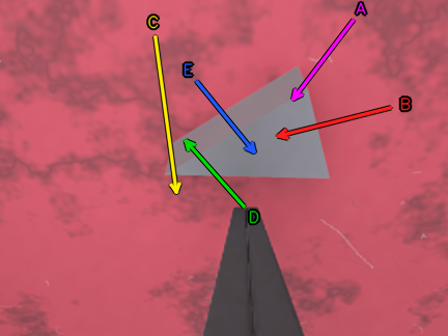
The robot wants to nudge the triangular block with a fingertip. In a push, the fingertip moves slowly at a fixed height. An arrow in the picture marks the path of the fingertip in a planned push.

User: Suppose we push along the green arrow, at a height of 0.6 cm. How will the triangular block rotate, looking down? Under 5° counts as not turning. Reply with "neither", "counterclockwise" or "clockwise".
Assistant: clockwise
